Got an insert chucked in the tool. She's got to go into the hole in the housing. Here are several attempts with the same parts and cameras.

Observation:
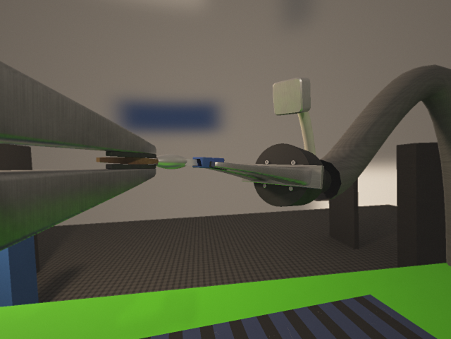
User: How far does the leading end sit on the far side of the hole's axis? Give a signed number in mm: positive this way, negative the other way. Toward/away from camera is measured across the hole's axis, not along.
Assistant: 0.0
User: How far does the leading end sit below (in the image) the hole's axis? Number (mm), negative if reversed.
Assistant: 0.0
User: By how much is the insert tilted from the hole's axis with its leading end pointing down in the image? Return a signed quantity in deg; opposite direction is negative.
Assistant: 0.0

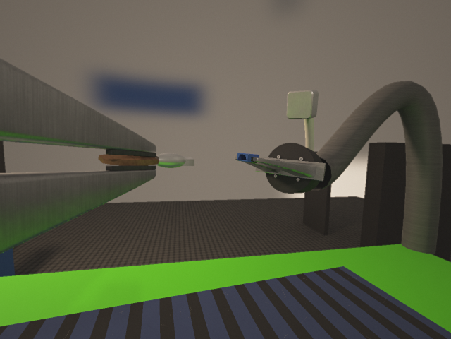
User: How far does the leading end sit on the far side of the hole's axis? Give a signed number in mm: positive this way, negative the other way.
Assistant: +0.2
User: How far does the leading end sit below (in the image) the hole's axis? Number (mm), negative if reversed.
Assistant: +4.9
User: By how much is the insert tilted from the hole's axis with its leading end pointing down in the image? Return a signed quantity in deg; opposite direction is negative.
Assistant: -0.1

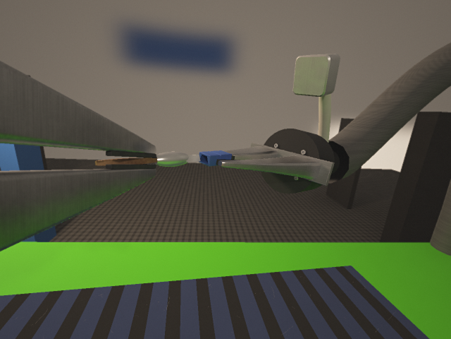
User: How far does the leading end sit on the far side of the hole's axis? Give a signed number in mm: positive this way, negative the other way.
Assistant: +3.3
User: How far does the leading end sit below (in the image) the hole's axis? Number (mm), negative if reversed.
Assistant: -1.3
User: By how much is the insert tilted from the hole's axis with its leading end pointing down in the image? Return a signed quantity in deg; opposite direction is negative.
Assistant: +1.7

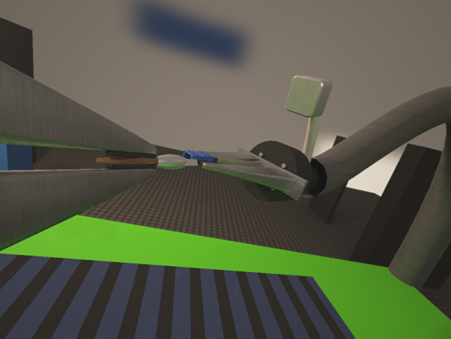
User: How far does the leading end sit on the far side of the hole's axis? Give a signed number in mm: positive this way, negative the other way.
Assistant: -10.1
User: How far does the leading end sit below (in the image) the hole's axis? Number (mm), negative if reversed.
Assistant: +3.8
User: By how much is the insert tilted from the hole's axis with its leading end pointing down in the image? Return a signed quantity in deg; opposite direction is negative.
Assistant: -0.5

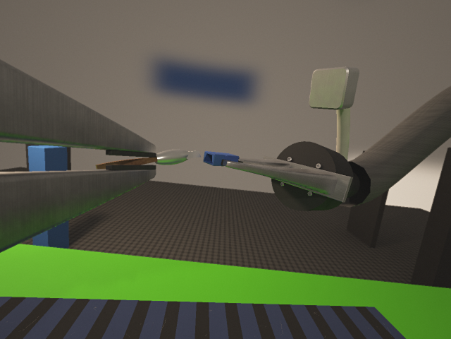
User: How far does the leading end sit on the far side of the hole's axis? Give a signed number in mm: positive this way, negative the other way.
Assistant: +11.4
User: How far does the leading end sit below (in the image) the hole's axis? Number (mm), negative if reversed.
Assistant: -2.5
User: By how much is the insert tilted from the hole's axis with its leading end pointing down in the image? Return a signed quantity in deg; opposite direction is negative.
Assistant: -10.5

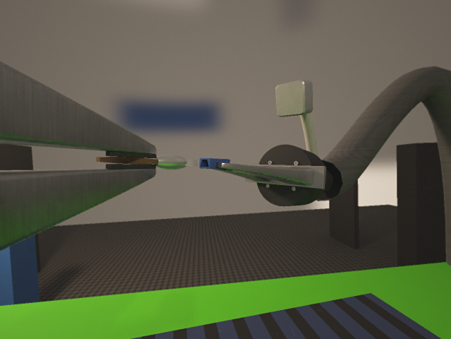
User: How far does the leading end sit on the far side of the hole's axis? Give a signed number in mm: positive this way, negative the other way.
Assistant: -0.1
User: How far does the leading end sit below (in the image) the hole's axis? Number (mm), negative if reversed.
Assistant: 0.0
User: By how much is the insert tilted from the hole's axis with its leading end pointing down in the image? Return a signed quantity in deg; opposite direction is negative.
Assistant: +0.7

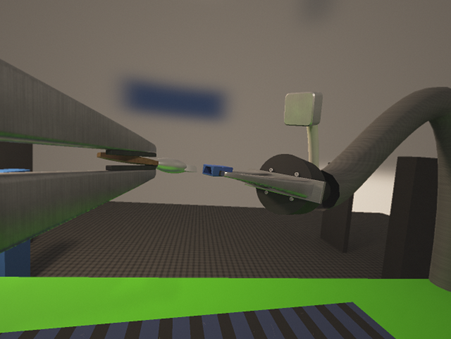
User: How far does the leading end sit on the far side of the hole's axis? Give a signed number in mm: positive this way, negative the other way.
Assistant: +0.4
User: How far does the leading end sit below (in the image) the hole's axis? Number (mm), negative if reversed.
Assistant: 0.0
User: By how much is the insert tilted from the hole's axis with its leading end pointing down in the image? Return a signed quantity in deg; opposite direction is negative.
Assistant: +4.5

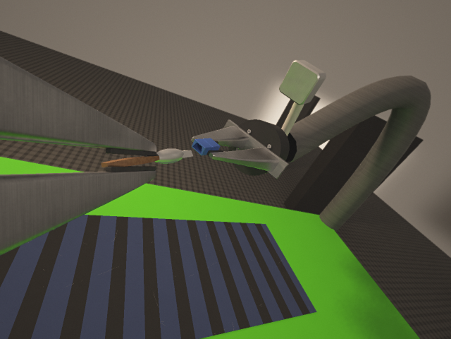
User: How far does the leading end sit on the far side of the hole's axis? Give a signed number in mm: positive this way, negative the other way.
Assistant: -2.6
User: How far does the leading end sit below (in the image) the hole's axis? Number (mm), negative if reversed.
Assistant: +3.7
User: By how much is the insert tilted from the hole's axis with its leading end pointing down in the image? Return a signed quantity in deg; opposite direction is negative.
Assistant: 0.0
